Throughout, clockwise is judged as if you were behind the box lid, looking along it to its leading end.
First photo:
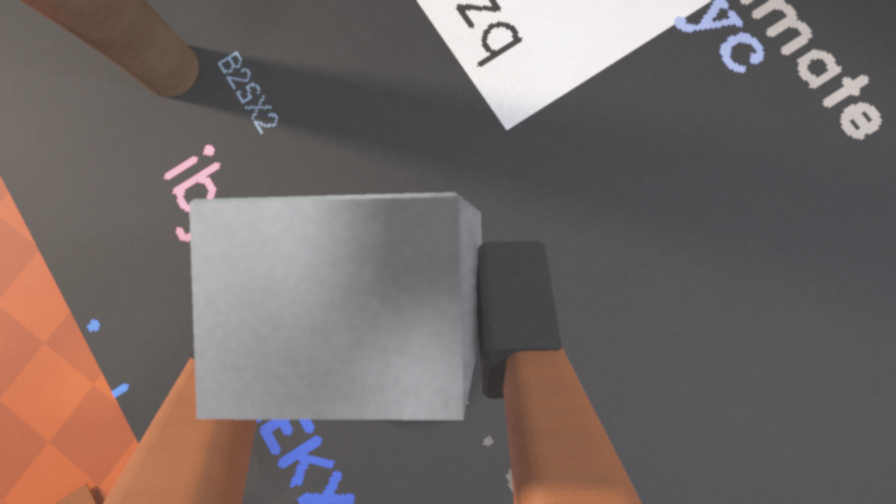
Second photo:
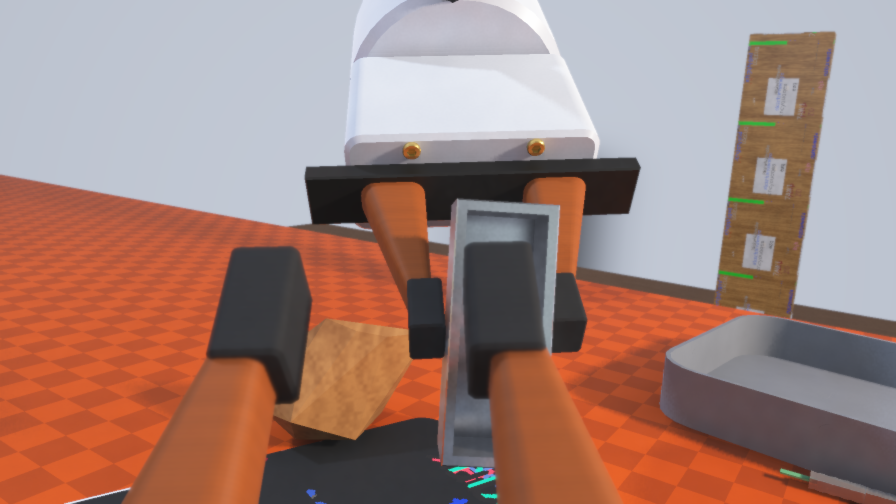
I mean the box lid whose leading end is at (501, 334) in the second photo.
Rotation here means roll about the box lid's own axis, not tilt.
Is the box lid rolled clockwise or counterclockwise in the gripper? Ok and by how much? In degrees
counterclockwise, 5.6 deg
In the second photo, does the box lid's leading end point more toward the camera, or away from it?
toward
